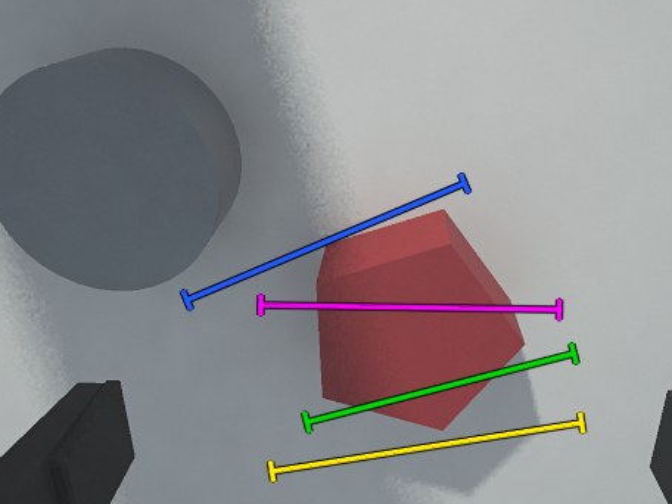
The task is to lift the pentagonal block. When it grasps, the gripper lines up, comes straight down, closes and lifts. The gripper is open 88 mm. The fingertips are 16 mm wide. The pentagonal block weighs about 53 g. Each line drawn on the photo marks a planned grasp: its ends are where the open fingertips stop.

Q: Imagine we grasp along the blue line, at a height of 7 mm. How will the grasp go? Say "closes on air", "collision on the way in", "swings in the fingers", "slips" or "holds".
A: slips
